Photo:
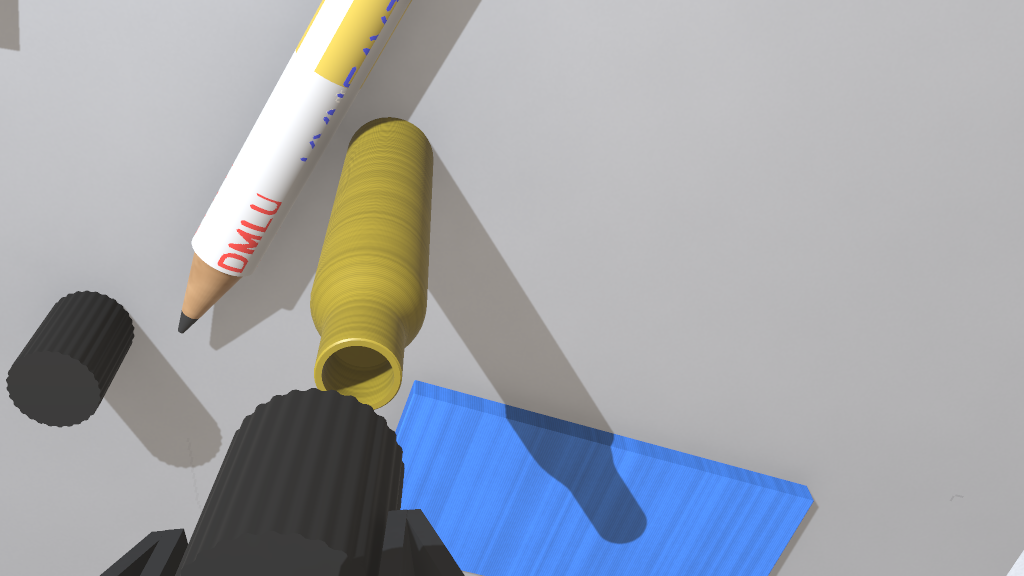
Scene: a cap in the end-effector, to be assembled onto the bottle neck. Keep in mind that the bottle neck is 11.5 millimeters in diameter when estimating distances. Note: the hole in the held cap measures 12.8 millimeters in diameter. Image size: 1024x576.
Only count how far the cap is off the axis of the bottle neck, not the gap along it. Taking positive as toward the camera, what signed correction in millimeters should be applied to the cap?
-9 mm

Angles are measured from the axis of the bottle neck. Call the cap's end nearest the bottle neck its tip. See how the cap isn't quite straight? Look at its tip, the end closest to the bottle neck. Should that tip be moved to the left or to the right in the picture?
Left

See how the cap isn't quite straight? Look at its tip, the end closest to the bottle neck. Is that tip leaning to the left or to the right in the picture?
Right

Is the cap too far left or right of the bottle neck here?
left

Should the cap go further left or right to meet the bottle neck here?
right

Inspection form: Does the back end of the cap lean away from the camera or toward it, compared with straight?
The back end leans 6° toward the camera.
